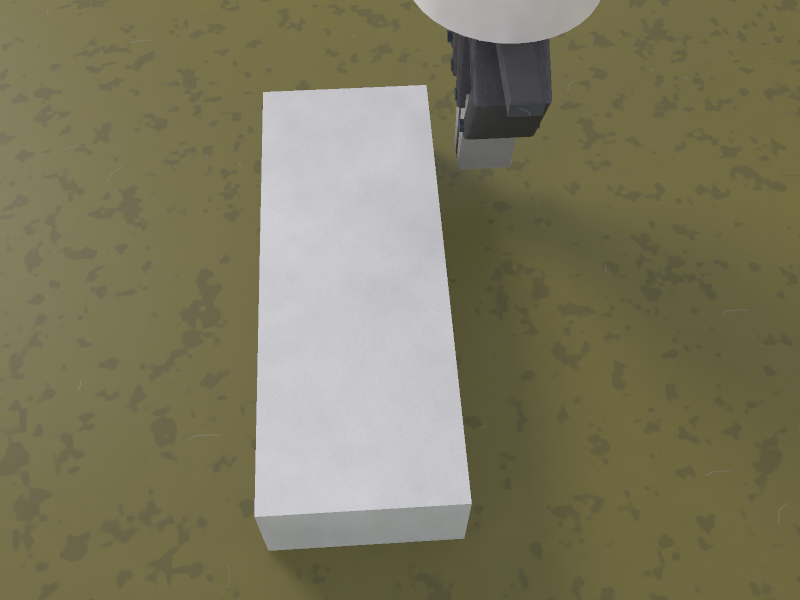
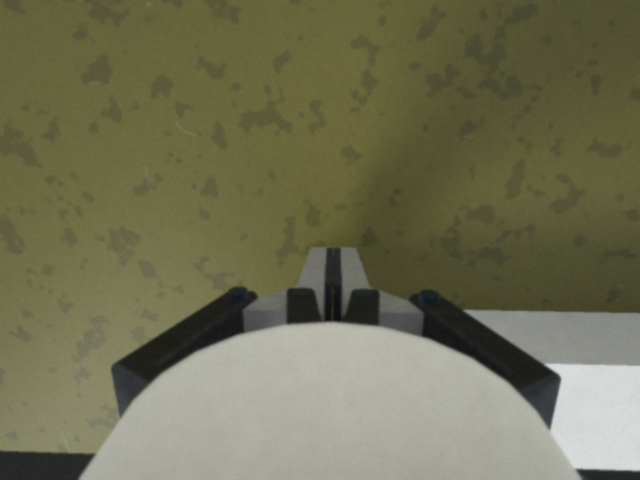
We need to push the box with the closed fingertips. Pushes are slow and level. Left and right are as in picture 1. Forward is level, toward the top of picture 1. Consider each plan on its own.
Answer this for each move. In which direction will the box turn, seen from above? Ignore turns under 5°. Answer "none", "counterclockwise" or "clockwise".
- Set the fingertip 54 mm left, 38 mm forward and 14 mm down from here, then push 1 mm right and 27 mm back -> none
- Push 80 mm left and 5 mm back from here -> counterclockwise
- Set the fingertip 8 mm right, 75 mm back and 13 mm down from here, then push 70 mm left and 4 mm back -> clockwise
